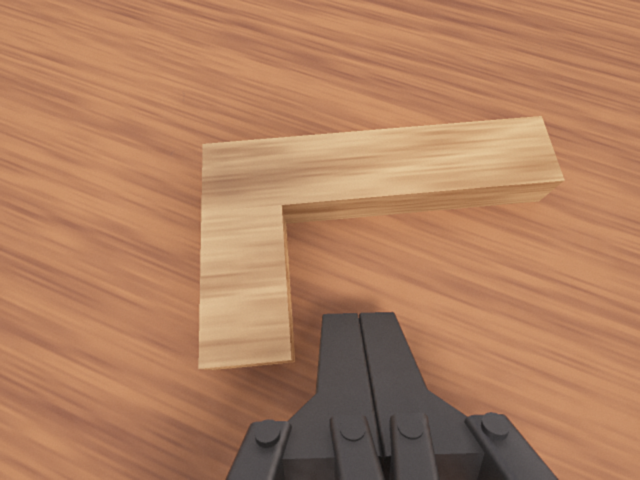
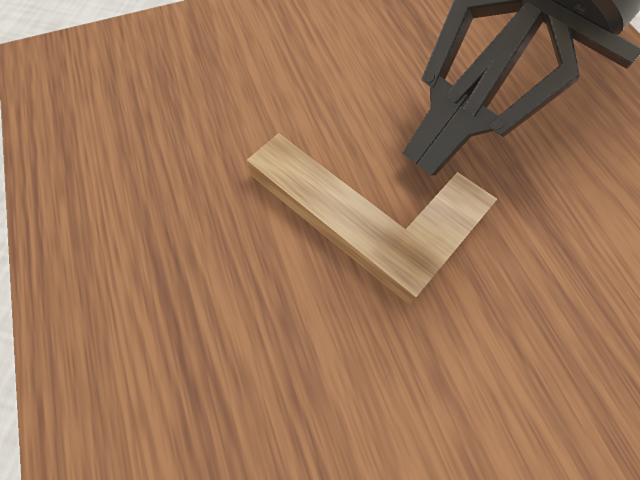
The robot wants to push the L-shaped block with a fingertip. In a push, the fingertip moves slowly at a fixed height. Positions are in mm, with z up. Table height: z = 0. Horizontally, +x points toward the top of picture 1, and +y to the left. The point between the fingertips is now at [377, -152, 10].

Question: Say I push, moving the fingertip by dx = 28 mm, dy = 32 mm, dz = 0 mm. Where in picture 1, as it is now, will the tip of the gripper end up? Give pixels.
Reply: [247, 233]

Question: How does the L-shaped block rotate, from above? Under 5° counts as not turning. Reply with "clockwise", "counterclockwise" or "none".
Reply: clockwise

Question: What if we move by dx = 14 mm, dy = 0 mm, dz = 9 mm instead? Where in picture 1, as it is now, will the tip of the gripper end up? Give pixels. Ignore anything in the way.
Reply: [359, 270]
